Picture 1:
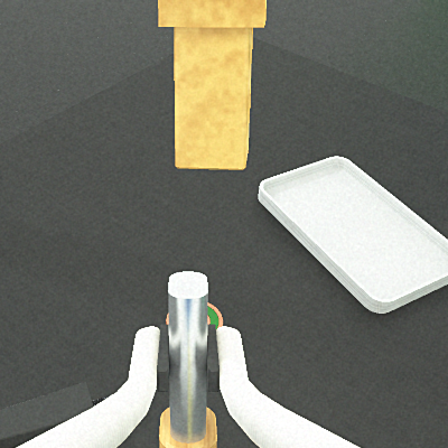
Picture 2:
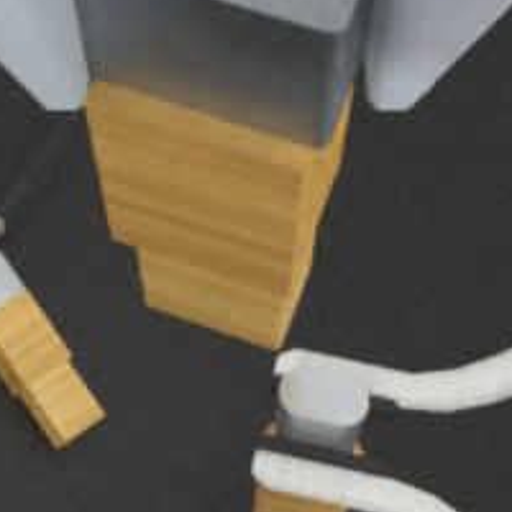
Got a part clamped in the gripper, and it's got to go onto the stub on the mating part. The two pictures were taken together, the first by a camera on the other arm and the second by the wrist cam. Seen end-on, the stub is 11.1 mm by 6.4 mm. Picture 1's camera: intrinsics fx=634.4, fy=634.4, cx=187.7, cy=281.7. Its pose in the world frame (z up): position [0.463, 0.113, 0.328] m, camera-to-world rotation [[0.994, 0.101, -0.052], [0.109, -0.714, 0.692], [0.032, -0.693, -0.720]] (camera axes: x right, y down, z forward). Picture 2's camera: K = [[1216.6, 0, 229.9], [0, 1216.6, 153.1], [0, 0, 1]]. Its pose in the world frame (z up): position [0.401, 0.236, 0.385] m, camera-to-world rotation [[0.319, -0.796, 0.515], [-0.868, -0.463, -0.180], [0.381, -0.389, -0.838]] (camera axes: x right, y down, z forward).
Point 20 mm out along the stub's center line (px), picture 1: [188, 164]
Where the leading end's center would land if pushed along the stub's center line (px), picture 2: [228, 338]
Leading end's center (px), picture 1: [213, 158]
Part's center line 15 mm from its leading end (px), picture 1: [215, 67]
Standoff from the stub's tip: 17.9 mm
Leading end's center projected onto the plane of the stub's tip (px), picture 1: [212, 255]
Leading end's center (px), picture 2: [228, 283]
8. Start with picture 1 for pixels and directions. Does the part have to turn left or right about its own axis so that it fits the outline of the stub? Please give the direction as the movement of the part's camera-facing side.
Right
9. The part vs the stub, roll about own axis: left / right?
Left
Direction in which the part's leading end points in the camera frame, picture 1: [0.00, 0.92, 0.40]
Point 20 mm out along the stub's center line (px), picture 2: [336, 339]
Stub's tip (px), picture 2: [324, 395]
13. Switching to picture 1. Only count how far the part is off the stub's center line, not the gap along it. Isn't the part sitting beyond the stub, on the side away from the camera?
Yes
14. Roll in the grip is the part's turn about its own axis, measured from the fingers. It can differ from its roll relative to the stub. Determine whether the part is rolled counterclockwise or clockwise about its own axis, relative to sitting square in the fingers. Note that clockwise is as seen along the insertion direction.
Clockwise
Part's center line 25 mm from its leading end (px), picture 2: [227, 182]
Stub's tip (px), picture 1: [188, 284]
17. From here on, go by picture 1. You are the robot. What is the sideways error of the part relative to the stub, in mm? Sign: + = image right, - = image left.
+4.1 mm
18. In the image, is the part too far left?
No
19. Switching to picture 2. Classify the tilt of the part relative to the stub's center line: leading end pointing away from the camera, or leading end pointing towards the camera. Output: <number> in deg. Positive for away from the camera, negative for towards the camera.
0
